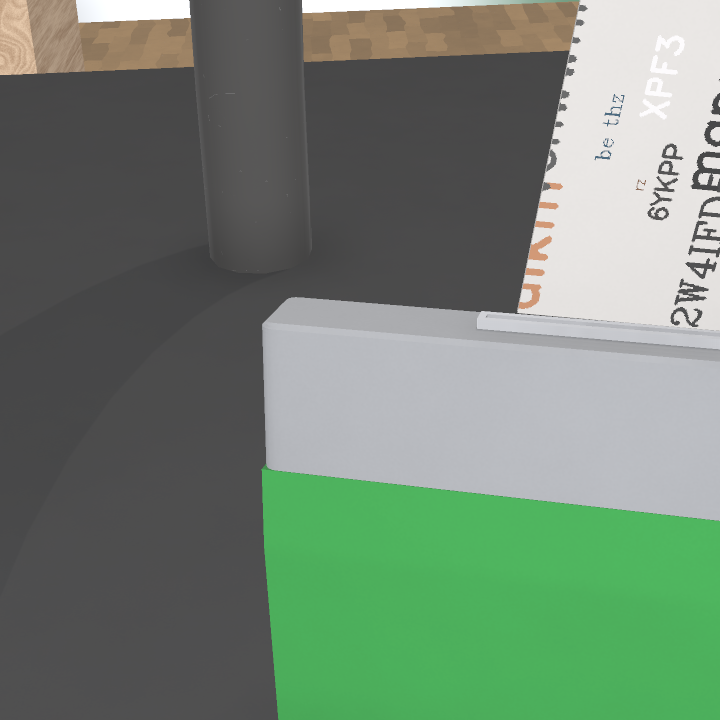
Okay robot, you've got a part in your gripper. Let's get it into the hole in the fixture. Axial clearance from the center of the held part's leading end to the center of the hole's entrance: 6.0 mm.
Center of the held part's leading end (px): (643, 323)
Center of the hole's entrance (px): (609, 325)
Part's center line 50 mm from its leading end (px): (700, 105)
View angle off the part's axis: 59°
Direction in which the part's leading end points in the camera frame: [-0.11, 0.82, 0.56]
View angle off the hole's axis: 71°
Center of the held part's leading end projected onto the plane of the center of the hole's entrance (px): (641, 350)
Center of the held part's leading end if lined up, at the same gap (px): (611, 300)
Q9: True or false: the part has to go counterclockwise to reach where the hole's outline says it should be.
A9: False.
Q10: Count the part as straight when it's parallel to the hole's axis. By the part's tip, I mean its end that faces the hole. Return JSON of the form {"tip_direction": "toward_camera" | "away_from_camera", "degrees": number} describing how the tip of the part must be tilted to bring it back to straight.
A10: {"tip_direction": "toward_camera", "degrees": 12}
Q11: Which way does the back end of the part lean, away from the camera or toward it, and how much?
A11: Toward the camera, 12 degrees.
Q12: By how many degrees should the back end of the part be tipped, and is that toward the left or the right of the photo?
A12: 9°, toward the left.
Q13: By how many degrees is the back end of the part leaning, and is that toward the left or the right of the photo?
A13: 9°, toward the right.
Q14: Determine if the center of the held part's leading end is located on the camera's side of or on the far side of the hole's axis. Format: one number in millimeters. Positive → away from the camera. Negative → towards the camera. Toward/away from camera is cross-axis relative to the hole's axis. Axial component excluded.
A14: -14
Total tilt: 15°
